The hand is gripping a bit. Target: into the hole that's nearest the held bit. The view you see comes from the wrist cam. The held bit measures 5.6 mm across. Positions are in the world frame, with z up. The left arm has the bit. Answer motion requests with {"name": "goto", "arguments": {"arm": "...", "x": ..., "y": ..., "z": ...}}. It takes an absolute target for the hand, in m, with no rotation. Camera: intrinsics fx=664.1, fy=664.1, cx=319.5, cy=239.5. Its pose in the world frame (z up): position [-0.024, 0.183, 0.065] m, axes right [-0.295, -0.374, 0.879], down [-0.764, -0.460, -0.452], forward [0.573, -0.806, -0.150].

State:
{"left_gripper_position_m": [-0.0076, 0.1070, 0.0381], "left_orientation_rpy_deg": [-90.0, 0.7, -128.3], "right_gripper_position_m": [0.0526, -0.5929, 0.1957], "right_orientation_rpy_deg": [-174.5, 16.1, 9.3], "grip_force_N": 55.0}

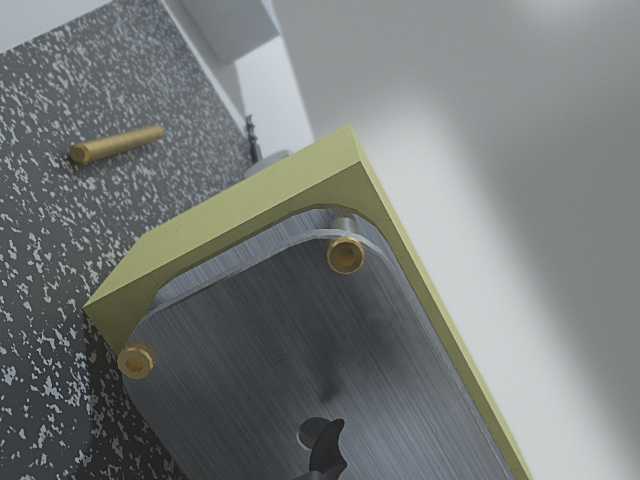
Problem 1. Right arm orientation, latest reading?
[-174.5, 16.1, 9.3]
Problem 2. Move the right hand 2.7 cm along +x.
{"name": "goto", "arguments": {"arm": "right", "x": 0.0796, "y": -0.5929, "z": 0.1957}}
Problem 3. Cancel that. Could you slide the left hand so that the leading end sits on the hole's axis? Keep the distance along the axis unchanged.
{"name": "goto", "arguments": {"arm": "left", "x": -0.0093, "y": 0.1049, "z": 0.0340}}
